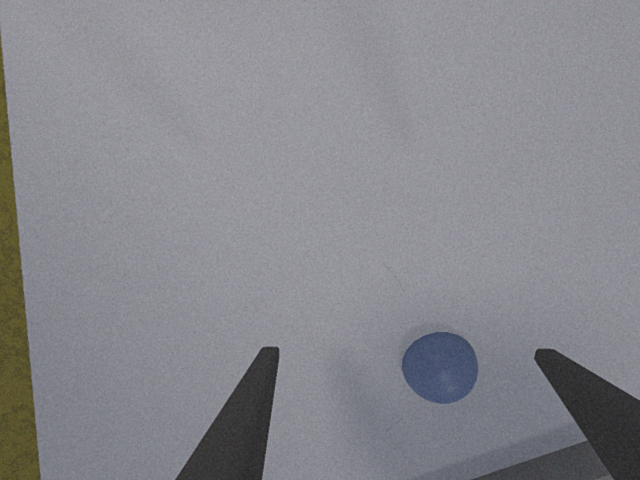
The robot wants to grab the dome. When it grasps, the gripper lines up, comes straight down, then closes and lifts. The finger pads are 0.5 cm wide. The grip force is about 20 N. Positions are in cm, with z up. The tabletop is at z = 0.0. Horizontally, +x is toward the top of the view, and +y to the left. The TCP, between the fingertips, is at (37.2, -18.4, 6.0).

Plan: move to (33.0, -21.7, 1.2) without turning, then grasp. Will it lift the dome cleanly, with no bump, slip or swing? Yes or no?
No

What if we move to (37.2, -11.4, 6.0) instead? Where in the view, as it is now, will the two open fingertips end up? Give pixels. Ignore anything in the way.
(32, 351) and (285, 353)

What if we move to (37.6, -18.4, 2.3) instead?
(290, 284) and (482, 286)

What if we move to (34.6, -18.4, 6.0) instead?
(282, 424) and (518, 426)
